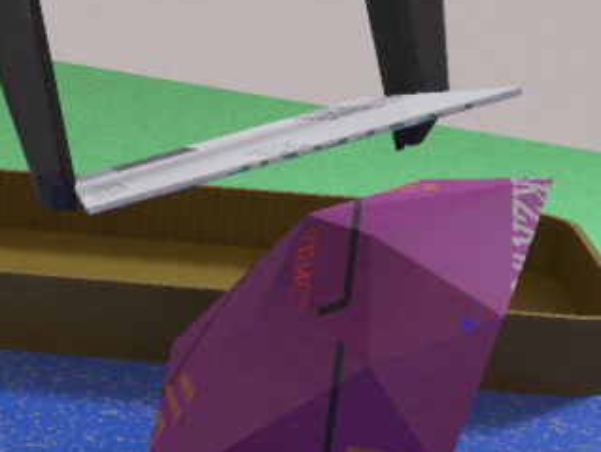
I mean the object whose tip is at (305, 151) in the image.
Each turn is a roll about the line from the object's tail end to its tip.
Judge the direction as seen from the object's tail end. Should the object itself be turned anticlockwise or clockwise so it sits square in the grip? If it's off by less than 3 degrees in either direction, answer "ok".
anticlockwise
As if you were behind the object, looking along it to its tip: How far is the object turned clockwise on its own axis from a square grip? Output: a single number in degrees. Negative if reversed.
5
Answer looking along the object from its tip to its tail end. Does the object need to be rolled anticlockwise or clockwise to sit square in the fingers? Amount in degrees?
clockwise, 5 degrees
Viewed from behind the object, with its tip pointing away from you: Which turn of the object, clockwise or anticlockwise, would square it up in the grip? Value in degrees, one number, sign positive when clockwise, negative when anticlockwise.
-5
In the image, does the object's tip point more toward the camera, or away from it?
toward
